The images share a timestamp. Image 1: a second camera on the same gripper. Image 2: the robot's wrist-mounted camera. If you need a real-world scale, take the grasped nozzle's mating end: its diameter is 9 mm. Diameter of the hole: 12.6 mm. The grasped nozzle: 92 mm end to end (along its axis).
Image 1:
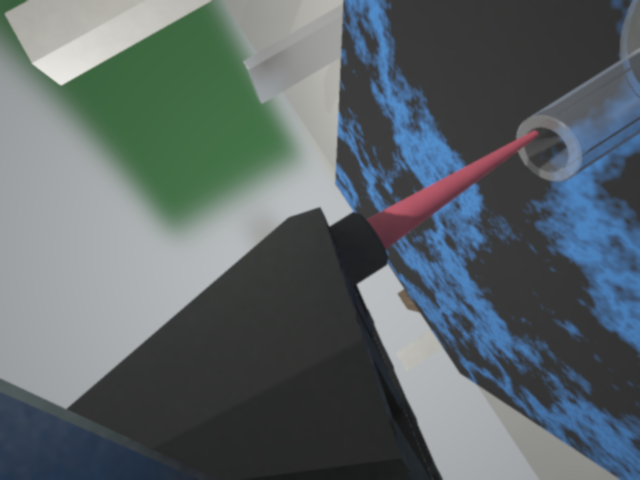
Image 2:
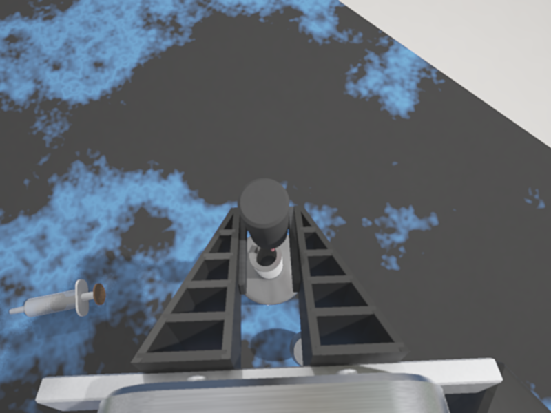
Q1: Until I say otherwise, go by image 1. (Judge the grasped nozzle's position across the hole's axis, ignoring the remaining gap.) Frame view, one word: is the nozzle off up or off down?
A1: up
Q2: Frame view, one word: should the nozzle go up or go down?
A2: down
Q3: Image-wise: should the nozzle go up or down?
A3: Down
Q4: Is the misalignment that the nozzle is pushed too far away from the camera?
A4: No
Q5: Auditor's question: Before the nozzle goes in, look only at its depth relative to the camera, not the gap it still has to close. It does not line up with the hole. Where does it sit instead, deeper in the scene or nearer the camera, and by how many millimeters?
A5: Nearer the camera, 1 mm
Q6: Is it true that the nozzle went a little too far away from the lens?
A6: No
